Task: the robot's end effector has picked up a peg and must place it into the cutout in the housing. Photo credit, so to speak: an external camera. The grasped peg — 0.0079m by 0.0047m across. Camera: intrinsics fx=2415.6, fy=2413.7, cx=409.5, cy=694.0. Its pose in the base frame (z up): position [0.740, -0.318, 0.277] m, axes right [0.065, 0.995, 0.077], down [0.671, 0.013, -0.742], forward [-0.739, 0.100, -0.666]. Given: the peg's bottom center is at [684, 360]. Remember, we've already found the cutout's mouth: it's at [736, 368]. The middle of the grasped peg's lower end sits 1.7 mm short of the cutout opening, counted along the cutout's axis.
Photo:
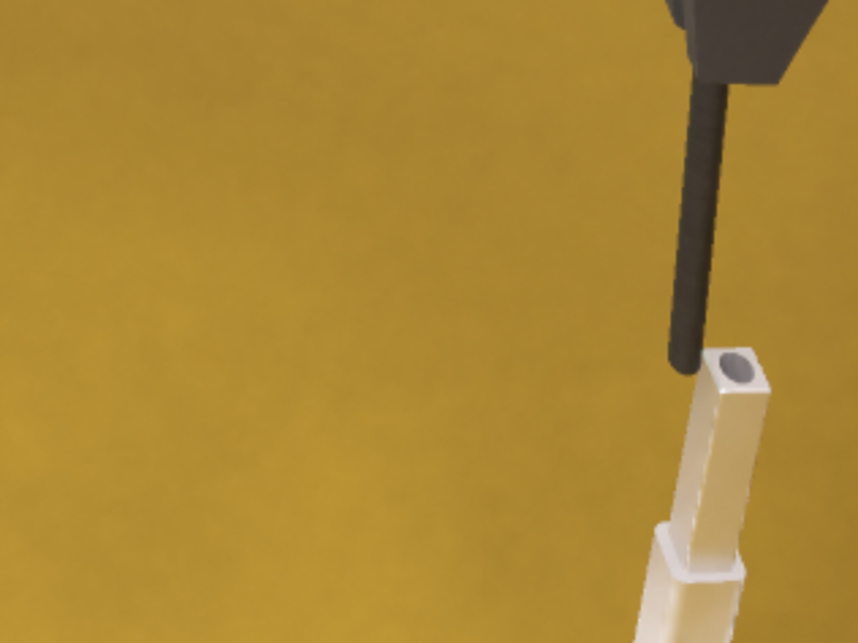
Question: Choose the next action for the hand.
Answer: Swing the peg's rear end 4° right and 5° away from the camera, pivoting on its bottom. Twist it 3° counterclockwise, as seen from its rear end. Move the peg 8 mm right and 3 mm away from the camera. Then guide it straight in.

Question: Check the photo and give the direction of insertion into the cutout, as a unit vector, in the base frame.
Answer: [0.00, 0.00, -1.00]

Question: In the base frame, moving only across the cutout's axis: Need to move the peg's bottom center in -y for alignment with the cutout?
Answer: no

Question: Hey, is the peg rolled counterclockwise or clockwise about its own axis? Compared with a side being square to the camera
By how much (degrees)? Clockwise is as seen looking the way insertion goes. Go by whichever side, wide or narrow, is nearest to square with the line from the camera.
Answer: counterclockwise, 14°

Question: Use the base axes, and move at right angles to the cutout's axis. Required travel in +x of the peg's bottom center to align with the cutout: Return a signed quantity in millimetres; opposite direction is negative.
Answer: -1

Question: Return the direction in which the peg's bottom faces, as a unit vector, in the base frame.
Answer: [-0.07, 0.09, -0.99]

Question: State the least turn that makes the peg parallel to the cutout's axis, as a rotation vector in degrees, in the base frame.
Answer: [-5, -4, 0]
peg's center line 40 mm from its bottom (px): [706, 120]
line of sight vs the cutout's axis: 57°
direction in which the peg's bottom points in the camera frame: [0.01, 0.69, 0.72]
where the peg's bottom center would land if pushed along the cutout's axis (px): [682, 370]
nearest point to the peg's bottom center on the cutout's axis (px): [738, 357]
